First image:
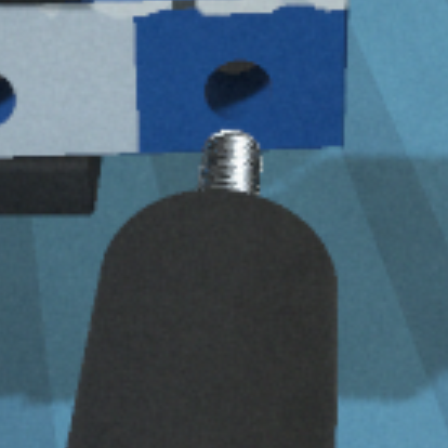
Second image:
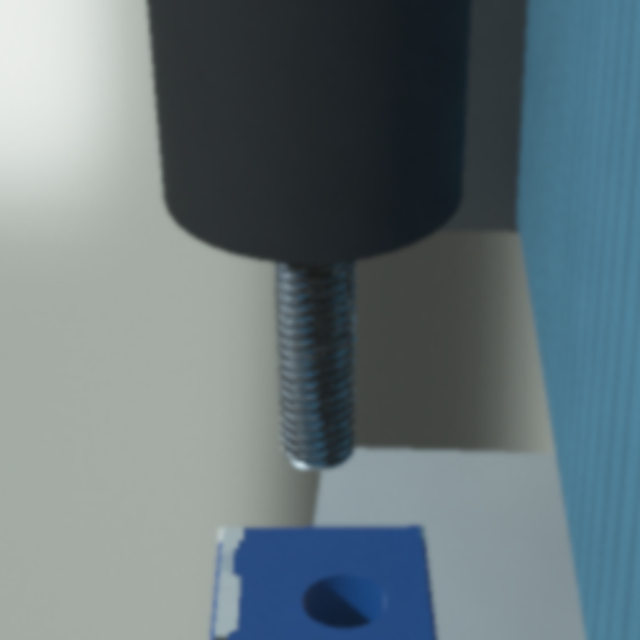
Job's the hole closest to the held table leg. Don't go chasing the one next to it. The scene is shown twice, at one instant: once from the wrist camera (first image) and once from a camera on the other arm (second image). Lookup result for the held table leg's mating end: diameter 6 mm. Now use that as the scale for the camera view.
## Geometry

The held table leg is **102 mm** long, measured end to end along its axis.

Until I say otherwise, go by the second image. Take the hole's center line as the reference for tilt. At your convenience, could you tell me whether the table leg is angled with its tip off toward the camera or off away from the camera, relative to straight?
Away

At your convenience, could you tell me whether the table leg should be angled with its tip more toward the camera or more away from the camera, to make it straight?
Toward

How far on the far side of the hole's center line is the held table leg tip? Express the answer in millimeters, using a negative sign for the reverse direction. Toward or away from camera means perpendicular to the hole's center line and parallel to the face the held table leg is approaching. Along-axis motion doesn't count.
-2

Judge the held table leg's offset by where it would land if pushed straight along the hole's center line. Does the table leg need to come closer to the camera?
No.
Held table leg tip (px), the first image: (231, 154)
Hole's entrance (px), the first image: (238, 91)
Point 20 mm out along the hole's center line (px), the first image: (249, 191)
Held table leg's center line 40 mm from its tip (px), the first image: (205, 408)
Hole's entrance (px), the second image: (344, 601)
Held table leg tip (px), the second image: (318, 449)
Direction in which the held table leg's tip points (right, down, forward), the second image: [0.02, 0.81, 0.59]
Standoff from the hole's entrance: 16 mm
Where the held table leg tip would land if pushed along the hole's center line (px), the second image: (320, 612)
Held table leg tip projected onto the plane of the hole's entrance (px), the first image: (224, 74)
